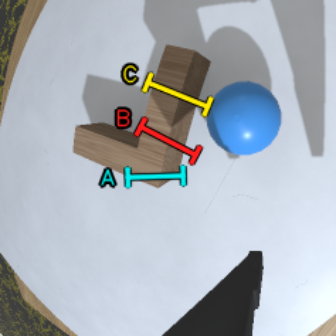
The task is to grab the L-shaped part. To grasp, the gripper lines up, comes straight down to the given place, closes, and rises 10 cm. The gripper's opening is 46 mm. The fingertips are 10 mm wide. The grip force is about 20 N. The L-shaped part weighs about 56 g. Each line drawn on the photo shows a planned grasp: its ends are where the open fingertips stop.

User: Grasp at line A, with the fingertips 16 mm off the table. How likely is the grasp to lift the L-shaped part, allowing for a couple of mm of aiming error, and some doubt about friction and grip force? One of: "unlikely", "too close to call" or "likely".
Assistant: unlikely
